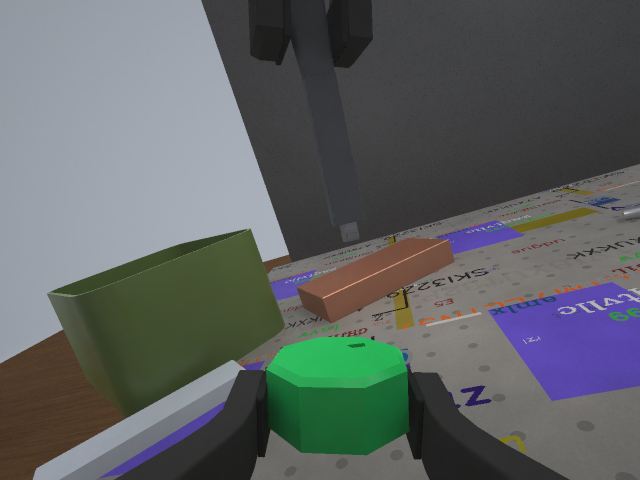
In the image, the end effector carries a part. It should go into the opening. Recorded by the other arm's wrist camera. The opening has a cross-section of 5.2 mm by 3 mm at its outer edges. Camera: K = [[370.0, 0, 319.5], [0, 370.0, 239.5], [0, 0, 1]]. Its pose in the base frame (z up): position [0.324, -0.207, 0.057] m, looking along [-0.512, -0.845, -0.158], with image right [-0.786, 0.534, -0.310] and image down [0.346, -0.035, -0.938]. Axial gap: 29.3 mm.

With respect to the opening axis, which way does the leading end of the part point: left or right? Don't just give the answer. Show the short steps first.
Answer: Leading end at (352, 240)
50 mm back along its center line: (314, 59)
If it were straight, that would be at (346, 60)
The difference has a component of 30.8 px left
At about 3.66 px/mm, that's 30.8 / 3.66 = 8.4 mm
Its back end leans asin(8.4 / 50) = 10° that way, so its leading end points right
Final answer: right

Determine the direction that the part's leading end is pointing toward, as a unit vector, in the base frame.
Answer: [0.14, 0.02, -0.99]

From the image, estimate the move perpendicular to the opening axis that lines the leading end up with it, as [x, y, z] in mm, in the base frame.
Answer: [0.4, 1.1, 0.1]

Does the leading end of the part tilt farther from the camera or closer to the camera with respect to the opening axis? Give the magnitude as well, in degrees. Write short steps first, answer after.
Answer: If it were straight, the part would be seen about 89° from end-on
It's seen about 85° from end-on
Its back end leans 89 - 85 = 4° closer to the camera, so its leading end points farther from the camera
Final answer: farther, 4 degrees

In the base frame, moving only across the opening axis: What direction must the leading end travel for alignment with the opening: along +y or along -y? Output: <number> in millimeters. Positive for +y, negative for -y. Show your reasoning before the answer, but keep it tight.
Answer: Move right ≈ 0.3 mm, along [-0.75, 0.61, -0.26]
Move farther from the camera ≈ -1.2 mm, along [-0.59, -0.79, -0.16]
y: 0.3 × 0.61 + -1.2 × -0.79 = 1.1 mm
Final answer: 1.1

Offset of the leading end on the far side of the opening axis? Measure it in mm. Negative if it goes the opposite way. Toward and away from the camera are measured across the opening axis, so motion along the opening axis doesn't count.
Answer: 1.2

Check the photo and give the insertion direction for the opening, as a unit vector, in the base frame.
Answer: [0.31, -0.03, -0.95]

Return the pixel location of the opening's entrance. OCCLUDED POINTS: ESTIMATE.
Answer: (357, 345)

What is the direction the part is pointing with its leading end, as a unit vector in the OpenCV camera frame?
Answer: [0.21, 0.98, 0.07]

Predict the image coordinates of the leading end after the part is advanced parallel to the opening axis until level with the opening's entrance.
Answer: (355, 344)
